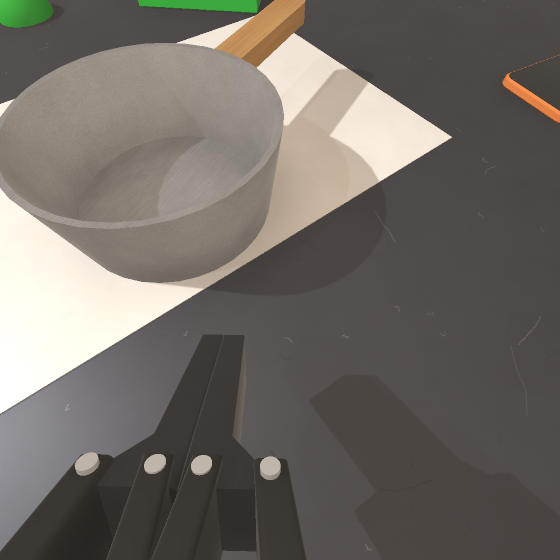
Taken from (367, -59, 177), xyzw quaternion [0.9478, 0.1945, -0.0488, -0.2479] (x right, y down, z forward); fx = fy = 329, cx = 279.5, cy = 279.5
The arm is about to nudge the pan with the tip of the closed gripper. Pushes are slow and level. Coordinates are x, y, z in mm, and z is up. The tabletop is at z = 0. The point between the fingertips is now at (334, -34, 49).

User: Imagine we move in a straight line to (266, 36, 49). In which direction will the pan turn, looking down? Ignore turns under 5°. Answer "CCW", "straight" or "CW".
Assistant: straight
